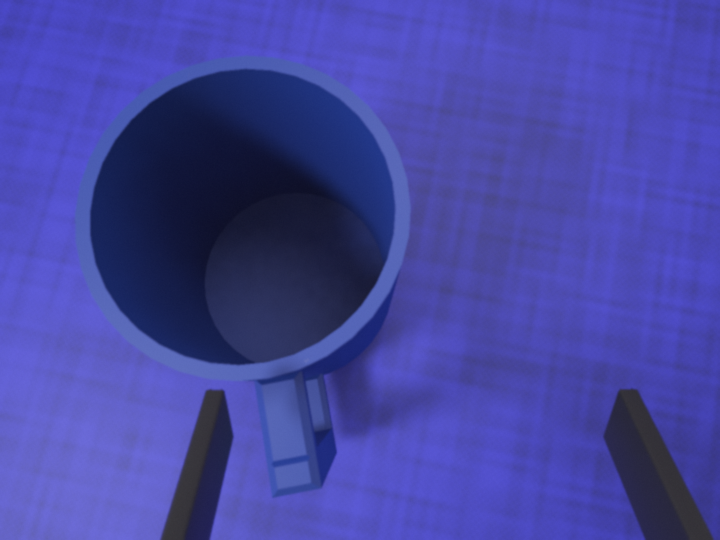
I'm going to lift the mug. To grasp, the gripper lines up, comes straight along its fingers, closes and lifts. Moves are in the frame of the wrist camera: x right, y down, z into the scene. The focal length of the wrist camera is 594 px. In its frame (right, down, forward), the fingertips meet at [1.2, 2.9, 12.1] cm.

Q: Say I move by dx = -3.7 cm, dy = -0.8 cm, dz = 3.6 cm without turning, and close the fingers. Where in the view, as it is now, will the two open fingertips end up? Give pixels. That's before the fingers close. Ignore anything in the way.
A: [121, 348] and [412, 348]

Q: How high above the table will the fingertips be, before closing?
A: 8.1 cm

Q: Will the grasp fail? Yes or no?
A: No
